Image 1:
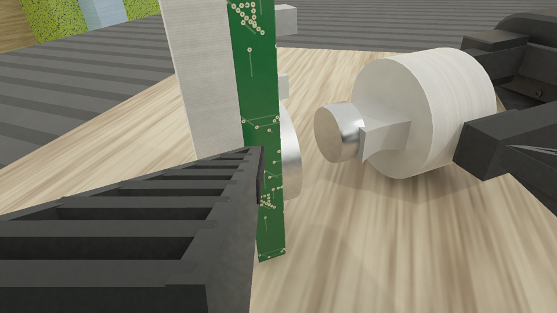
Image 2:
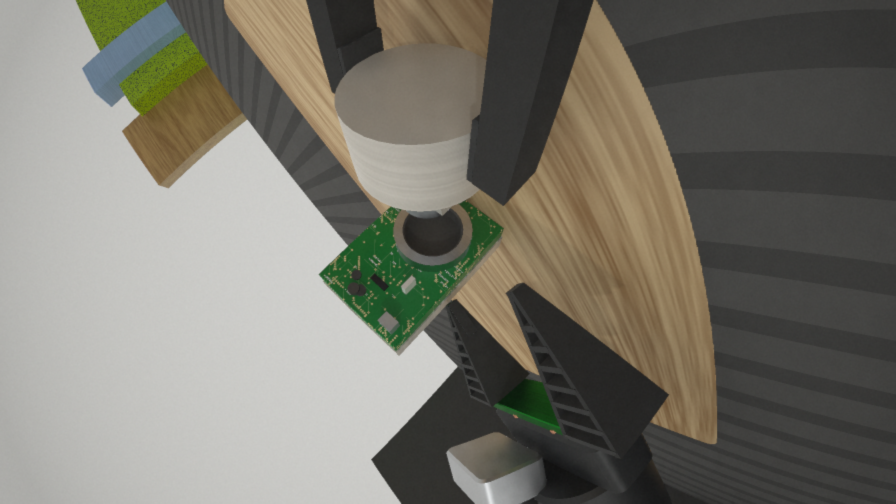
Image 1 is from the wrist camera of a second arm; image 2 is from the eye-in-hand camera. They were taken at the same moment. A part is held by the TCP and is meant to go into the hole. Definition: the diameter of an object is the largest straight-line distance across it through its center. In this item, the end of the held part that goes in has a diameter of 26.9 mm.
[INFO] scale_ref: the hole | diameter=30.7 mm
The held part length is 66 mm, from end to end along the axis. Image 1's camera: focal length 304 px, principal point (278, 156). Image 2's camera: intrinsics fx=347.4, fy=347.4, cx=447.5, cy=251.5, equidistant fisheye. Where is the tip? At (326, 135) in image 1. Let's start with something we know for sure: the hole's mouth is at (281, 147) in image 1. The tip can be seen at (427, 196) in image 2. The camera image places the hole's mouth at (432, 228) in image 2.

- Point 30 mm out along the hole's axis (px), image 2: (432, 197)
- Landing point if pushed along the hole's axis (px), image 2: (428, 220)
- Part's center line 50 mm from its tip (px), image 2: (421, 119)
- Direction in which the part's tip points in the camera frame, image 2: [0.00, 0.44, 0.90]
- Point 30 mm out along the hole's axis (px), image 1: (345, 133)
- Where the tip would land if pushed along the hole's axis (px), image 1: (277, 146)
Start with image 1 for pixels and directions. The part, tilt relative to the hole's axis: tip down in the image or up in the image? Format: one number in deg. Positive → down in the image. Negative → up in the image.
1
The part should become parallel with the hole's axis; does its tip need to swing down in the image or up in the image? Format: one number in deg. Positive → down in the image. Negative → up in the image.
-1
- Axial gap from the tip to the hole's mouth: 23.4 mm
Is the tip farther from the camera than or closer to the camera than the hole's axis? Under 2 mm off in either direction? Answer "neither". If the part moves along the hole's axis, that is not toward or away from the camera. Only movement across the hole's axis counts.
Farther
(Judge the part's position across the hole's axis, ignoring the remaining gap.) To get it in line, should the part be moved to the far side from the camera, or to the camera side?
To the camera side, 5.6 mm.
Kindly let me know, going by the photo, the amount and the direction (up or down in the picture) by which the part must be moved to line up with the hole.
Down, 0.9 mm
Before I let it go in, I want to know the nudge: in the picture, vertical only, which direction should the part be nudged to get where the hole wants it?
Down
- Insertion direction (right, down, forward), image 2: [-0.03, 0.42, 0.91]
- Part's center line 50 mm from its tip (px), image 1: (414, 113)
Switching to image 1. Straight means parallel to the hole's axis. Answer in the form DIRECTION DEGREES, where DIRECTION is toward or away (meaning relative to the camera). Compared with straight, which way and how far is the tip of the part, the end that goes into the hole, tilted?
toward 2
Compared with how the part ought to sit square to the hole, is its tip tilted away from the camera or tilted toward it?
Toward it
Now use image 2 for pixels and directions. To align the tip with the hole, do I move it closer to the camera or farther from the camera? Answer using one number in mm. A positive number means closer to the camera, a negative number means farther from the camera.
5.2
